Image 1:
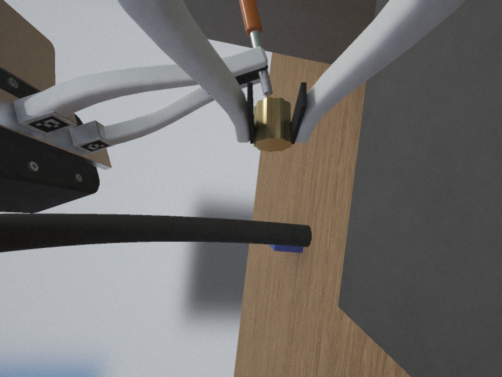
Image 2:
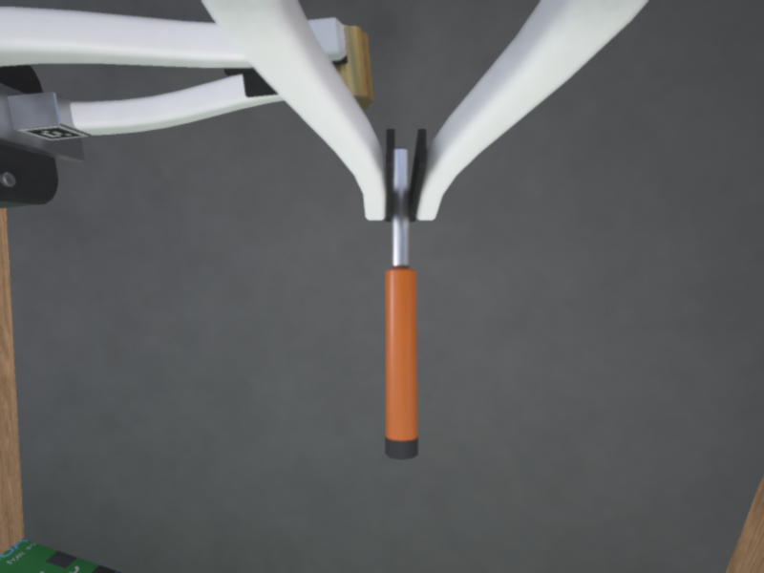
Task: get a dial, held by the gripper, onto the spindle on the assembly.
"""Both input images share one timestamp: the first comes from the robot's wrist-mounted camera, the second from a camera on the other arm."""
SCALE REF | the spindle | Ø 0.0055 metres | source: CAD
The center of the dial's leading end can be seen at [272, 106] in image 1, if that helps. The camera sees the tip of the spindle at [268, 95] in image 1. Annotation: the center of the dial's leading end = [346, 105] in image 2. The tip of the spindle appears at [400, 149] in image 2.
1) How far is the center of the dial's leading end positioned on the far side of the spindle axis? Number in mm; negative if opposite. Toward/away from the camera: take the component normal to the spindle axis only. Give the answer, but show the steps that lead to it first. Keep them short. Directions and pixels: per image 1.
Image 1: leading end at [272, 106], spindle at [268, 95]
Image 2: leading end at [346, 105], spindle at [400, 149]
Let g be the gap along the axis, d the offset away from image 1's camera, and s the offset to the right in image 1
s ≈ 0.9 mm
In image 1 it looks 5.3 mm out along the axis: 0.91 g + 0.41 d = 5.3
In image 2 it looks -17.0 mm across the axis (right is positive): 0.98 d - 0.18 s = -17.0
Solving: g = 13.6 mm, d = -17.2 mm
Answer: -17.2
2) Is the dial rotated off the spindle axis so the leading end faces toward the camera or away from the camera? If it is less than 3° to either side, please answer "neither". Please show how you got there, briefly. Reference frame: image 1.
If it were straight, the dial would be seen about 68° from end-on
It's seen about 61° from end-on
Its rear end leans 68 - 61 = 7° toward the camera, so its leading end points away from the camera
Answer: away
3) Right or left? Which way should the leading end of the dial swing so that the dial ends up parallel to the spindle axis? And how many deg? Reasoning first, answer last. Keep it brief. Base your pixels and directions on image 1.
Leading end at [272, 106]
10 mm back along its center line: [272, 125]
If it were straight, that would be at [276, 126]
The difference has a component of 4.1 px left
At about 2.12 px/mm, that's 4.1 / 2.12 = 1.9 mm
Its rear end leans asin(1.9 / 10) = 11° that way, so its leading end points right
Answer: left, 11°
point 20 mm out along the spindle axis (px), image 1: [275, 130]
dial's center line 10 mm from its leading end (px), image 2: [342, 72]
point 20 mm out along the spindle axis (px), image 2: [400, 88]
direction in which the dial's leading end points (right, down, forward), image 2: [0.10, 0.99, 0.11]
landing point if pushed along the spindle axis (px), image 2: [345, 146]
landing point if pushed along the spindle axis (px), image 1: [266, 80]
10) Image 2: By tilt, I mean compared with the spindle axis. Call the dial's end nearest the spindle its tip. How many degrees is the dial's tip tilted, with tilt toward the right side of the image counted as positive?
6°
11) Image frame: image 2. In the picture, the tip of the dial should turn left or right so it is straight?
left
